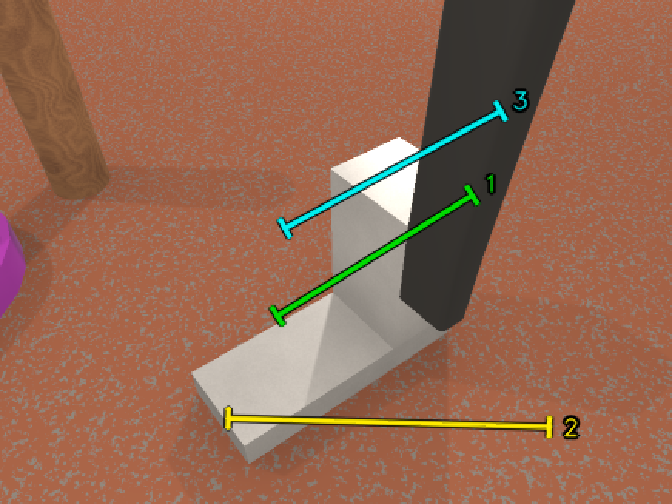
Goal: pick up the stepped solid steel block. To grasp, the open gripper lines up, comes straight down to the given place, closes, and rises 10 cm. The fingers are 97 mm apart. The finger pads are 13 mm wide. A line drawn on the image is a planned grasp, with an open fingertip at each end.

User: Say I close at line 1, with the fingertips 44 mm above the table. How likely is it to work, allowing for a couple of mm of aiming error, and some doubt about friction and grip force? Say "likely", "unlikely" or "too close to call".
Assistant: likely
